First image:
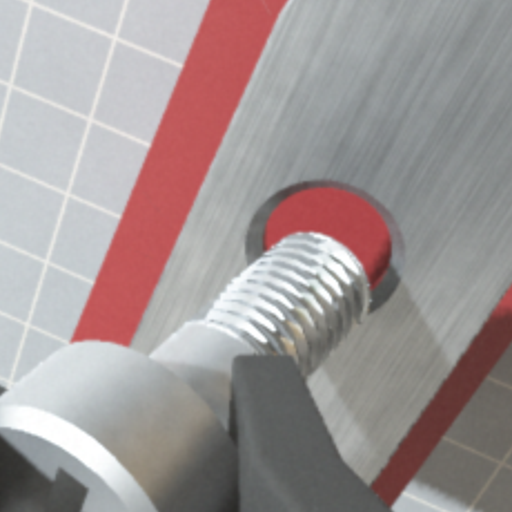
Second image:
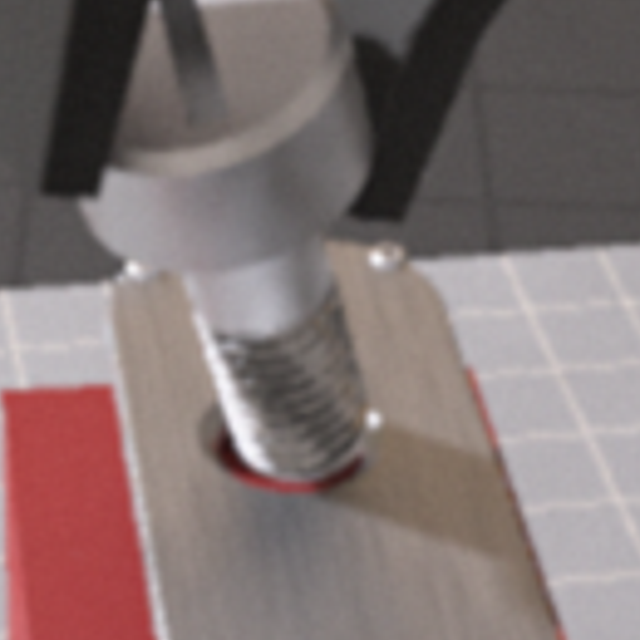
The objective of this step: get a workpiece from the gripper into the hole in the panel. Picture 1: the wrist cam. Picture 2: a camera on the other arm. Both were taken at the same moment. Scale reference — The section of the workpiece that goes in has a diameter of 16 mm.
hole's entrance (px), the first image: (323, 254)
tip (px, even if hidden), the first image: (319, 282)
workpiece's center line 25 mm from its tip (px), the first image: (219, 377)
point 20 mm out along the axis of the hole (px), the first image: (295, 329)
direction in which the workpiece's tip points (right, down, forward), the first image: [0.61, -0.54, 0.58]
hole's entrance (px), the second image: (290, 434)
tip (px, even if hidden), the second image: (305, 430)
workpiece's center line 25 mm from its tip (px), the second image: (260, 281)
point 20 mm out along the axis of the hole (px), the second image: (299, 290)
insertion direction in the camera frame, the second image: [-0.05, 0.76, 0.65]
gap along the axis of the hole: 3 mm
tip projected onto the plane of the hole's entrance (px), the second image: (304, 447)
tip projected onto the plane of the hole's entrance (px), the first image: (323, 273)
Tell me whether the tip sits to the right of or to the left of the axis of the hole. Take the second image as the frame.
right
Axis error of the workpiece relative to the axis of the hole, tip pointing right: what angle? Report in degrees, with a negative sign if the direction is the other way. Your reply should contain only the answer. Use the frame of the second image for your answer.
13.6
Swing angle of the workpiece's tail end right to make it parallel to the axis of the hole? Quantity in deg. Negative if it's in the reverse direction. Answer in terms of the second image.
13.6
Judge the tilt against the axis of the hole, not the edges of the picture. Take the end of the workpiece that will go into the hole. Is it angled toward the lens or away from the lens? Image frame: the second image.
Away from the lens
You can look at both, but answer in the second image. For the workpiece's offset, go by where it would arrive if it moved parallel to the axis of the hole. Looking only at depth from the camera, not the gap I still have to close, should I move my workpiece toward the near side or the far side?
Toward the far side.
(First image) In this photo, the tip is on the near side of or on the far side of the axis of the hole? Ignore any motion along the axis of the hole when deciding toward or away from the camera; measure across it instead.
far side
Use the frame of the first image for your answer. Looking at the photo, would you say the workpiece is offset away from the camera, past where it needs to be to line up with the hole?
Yes
